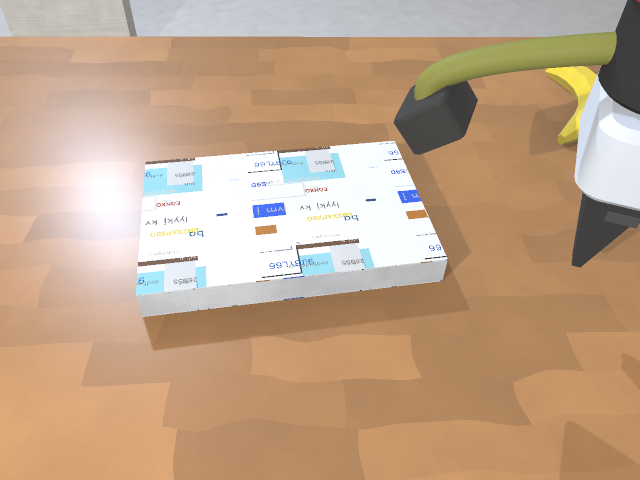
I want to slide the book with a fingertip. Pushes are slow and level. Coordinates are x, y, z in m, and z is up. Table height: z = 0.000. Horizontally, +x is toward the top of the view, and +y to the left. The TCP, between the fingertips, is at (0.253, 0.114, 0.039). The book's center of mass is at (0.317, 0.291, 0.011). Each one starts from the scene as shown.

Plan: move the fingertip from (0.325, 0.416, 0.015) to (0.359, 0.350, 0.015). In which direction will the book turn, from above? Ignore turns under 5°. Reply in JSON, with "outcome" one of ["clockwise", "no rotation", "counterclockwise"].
{"outcome": "clockwise"}

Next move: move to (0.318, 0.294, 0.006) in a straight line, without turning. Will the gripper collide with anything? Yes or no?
Yes

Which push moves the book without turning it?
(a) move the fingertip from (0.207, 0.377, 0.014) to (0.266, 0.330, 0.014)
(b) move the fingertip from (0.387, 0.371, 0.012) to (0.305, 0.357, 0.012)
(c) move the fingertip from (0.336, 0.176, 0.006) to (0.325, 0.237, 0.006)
(c)

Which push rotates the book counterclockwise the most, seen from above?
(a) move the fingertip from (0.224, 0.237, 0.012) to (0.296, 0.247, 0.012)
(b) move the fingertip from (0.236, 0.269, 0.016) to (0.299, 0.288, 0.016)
(a)

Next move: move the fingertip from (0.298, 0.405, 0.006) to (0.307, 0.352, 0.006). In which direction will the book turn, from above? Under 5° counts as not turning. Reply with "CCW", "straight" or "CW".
straight

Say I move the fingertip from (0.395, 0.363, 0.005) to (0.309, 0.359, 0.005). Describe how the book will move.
It slides, and turns counterclockwise by about 30° (seen from above).

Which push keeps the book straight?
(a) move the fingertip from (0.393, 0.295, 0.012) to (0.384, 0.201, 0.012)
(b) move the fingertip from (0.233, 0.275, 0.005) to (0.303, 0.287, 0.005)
(b)

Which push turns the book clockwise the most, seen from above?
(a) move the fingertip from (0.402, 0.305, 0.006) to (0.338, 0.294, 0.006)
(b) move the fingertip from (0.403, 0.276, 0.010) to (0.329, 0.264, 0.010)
(b)

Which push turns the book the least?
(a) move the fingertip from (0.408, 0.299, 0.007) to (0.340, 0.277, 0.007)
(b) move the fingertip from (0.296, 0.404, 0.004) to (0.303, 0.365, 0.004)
(b)
